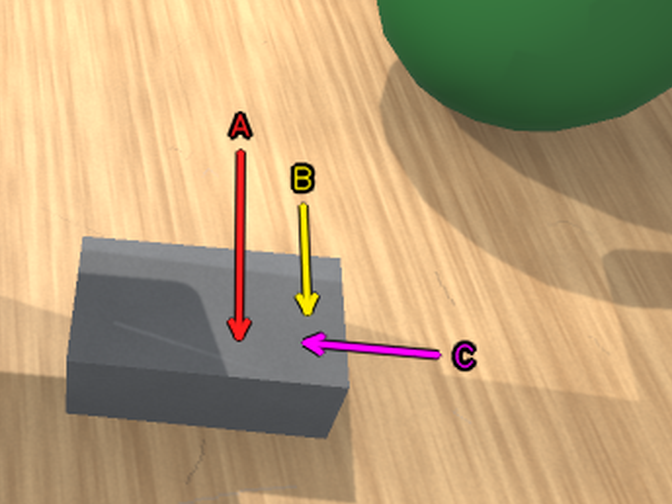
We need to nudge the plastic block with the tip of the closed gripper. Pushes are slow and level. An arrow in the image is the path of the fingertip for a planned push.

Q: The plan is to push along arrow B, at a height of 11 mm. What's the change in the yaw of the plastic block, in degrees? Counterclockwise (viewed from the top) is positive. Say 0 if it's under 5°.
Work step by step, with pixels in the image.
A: The push goes from (303, 206) to (307, 311).
In the image, it goes mostly down.
The center of mass is at (202, 336). Projected to the push's height, it's at (203, 331).
The push's line passes right of the center of mass.
Pushing down, right of the center of mass, turns it clockwise.
Answer: -27
